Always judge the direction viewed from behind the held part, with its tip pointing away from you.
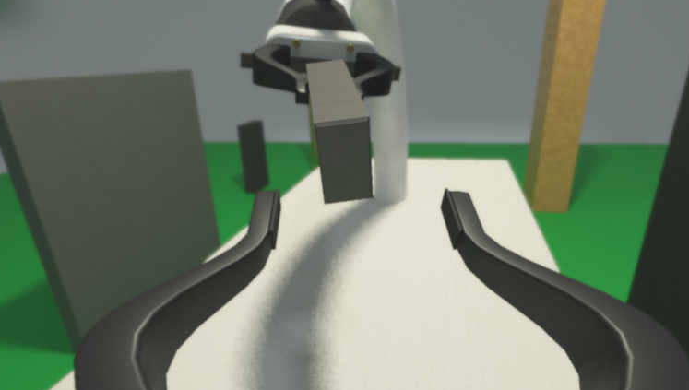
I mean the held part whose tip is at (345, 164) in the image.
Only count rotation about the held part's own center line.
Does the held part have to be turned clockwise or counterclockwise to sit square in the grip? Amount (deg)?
counterclockwise, 11.6 degrees
